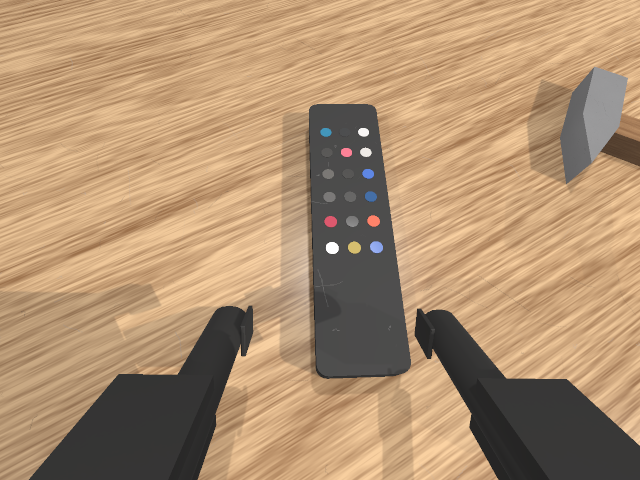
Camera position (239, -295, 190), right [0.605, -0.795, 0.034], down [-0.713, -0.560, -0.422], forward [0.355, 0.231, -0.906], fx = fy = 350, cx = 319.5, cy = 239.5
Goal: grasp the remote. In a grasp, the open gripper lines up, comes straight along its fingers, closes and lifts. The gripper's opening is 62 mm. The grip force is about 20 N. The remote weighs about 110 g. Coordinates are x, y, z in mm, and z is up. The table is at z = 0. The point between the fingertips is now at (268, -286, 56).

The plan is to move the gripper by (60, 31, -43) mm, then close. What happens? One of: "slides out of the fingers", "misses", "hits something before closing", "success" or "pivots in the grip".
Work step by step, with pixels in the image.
Open fingertips: (293, 219) and (401, 221)
Their height above the table: 13 mm
Way in: clear.
The fingers overlap it by 11 mm from their tips.
Width at the pads: 44 mm
Once gripped, the pads press on it head-on.
Weight: about 110 g
Center of mass: (349, 222)
The pads can hold that.
Answer: success

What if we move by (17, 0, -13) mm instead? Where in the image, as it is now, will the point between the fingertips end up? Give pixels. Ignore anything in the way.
(355, 295)
